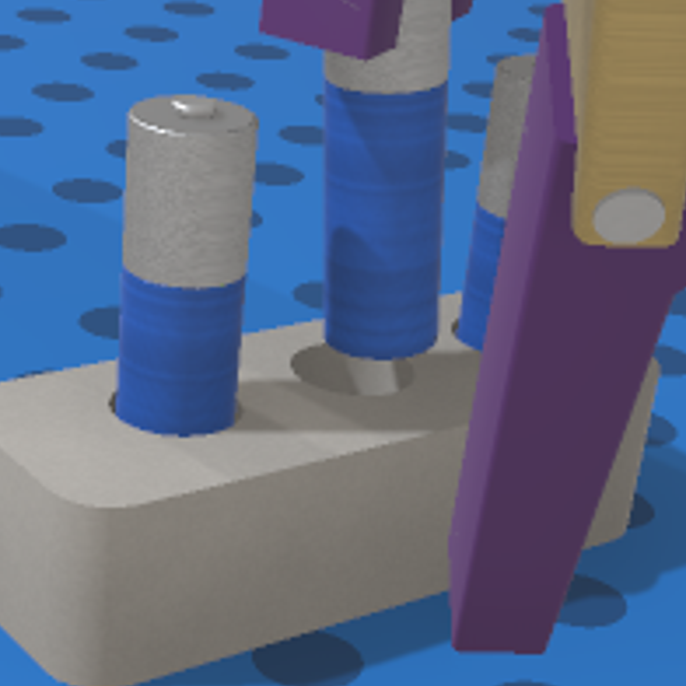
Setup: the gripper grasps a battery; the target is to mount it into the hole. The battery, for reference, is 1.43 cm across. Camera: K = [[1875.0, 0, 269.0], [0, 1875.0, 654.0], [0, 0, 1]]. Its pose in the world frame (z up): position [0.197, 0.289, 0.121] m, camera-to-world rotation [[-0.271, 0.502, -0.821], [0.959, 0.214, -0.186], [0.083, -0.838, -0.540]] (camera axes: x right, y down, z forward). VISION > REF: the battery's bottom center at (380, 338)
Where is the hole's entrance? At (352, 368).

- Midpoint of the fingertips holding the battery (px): (369, 21)
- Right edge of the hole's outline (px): (415, 375)
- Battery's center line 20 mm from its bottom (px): (384, 182)
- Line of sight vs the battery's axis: 66.6 deg
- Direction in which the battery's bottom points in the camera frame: [0.01, 0.84, 0.54]
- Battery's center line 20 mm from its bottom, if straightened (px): (399, 182)
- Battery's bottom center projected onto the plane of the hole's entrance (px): (376, 375)
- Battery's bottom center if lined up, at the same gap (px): (357, 331)
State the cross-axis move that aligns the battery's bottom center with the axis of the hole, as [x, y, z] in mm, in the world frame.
[-0.7, -3.2, 0.0]
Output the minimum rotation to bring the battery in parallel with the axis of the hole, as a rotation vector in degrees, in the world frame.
[-5, -2, 0]
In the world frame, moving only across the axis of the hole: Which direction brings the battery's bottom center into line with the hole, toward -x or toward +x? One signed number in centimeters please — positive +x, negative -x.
-0.07
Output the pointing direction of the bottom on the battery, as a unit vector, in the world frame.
[-0.03, 0.09, -1.00]
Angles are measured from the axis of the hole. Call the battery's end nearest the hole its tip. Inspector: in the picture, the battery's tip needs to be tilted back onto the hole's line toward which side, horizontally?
Left
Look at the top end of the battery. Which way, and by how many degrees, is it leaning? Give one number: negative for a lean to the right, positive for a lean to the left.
+5.4°
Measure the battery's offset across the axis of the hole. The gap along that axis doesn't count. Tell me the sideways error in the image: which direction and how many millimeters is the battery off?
Right, 3.0 mm
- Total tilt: 5.4 deg
